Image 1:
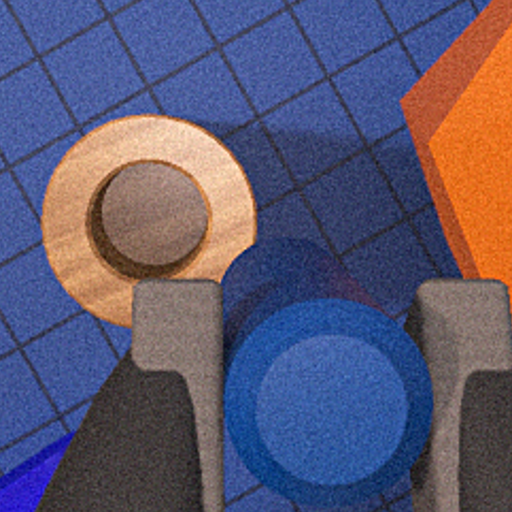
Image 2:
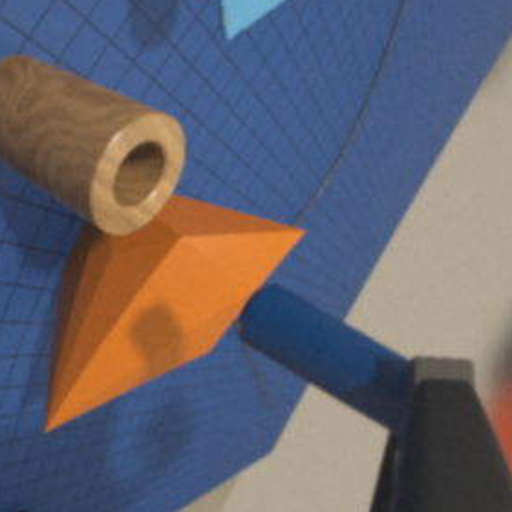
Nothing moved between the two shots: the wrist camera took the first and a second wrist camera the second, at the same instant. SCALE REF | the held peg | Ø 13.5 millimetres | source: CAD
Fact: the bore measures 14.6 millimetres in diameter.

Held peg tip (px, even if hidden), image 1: (283,302)
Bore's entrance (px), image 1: (149,222)
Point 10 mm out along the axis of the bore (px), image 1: (145,229)
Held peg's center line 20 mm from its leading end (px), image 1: (297,334)
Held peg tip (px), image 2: (252,307)
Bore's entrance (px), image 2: (141,176)
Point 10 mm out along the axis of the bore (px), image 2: (175,195)
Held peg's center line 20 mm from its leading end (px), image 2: (337,359)
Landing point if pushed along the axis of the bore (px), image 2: (139,237)
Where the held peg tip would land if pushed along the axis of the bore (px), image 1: (267,267)

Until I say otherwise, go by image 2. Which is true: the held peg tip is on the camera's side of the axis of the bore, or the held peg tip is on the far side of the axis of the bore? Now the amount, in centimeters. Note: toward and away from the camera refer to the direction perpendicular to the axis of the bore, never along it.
1.08 cm to the far side

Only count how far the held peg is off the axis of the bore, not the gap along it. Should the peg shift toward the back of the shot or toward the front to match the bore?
Toward the front

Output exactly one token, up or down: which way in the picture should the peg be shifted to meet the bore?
up
